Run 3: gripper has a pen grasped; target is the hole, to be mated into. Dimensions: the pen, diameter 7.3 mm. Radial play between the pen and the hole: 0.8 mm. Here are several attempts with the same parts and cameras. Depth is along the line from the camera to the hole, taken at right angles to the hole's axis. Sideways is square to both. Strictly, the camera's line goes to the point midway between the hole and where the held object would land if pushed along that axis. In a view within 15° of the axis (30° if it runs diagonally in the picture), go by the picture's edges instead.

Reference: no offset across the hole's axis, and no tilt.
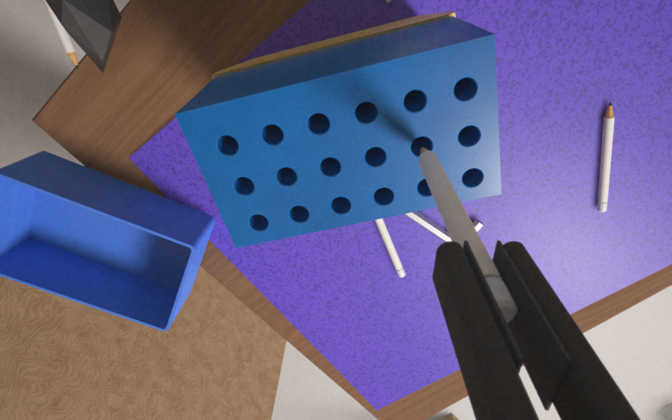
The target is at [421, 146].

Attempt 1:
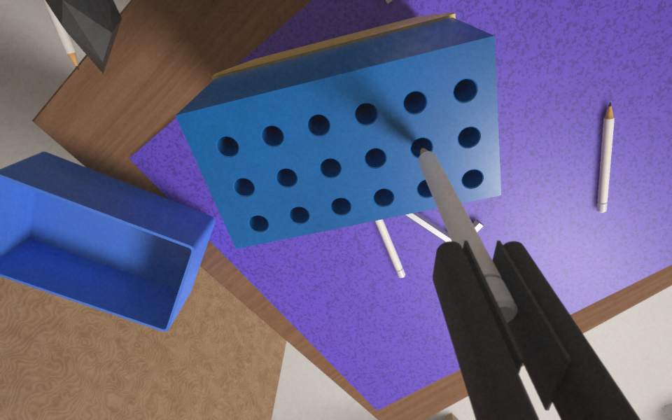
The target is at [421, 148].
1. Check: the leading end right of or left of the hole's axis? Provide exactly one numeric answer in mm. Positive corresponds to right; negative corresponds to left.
0
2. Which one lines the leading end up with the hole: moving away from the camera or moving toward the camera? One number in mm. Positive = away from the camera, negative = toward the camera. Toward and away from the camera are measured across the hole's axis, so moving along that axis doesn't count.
0

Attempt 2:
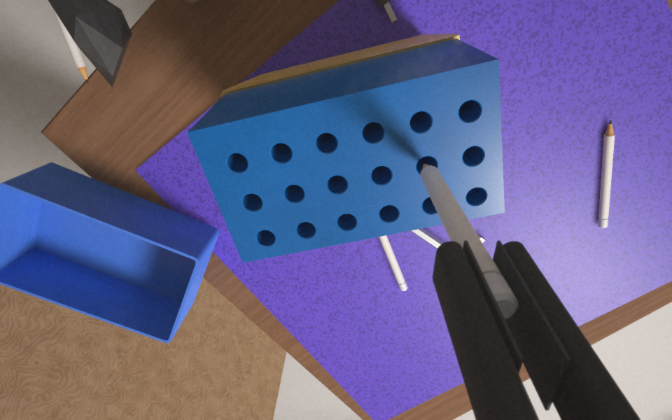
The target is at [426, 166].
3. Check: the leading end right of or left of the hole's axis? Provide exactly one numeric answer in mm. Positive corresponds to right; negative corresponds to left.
-1
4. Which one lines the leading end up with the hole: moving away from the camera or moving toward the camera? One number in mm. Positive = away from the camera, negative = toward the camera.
+2

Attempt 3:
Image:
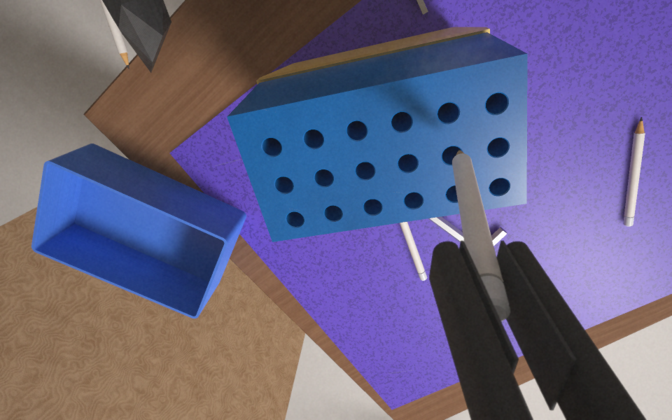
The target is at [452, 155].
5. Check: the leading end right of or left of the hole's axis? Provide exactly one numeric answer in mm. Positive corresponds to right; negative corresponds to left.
+4
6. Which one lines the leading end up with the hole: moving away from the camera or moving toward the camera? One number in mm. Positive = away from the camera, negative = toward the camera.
+6

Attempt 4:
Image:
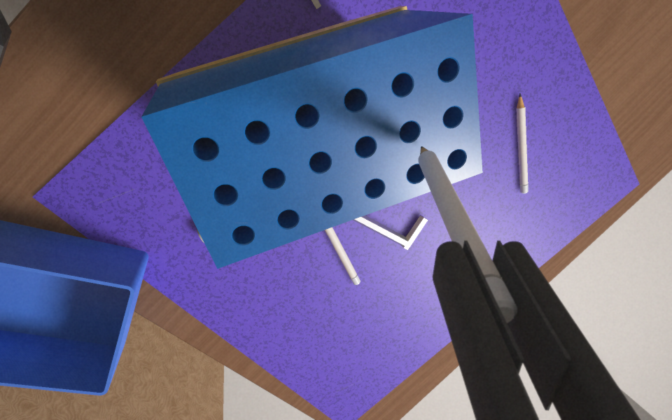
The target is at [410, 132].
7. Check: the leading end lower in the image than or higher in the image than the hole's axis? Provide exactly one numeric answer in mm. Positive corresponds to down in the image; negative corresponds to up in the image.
+2
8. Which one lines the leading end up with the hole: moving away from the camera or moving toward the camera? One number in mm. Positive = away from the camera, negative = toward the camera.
-8

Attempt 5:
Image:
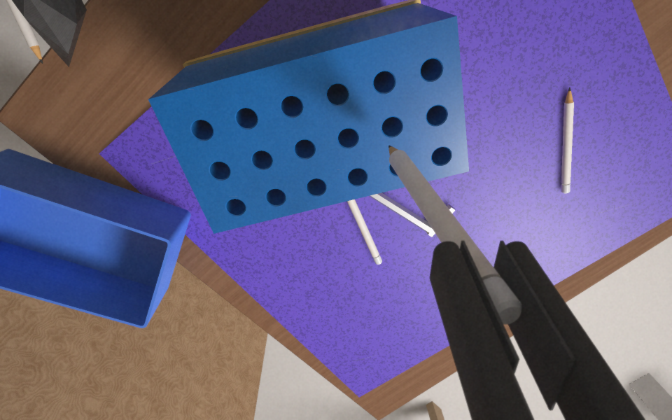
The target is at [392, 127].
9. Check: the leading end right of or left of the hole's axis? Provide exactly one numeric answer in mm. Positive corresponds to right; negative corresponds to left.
-5
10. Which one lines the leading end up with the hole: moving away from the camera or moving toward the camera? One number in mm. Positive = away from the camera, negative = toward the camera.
-2

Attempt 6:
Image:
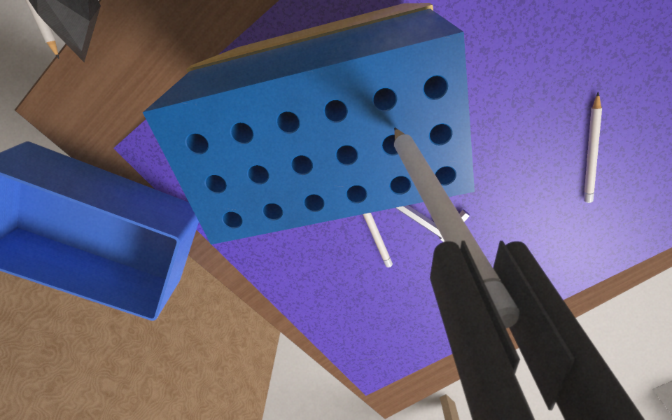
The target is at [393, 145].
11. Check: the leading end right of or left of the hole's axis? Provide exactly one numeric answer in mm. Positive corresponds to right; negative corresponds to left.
+3
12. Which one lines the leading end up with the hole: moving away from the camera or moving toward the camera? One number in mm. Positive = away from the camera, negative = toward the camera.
+7

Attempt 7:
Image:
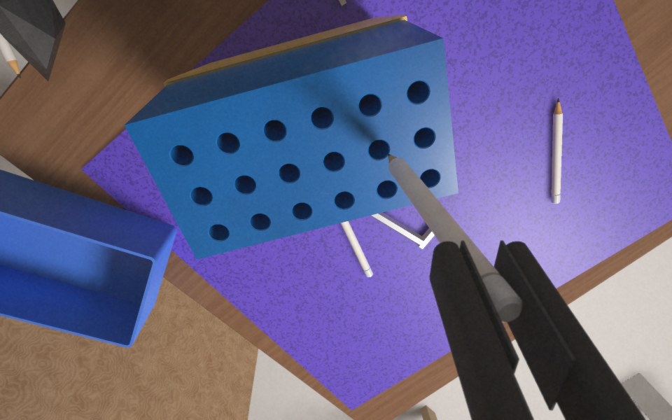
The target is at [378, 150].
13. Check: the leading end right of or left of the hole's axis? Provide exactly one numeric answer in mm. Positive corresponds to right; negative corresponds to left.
+3
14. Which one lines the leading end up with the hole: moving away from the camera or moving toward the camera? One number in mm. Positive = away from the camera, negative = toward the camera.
-3
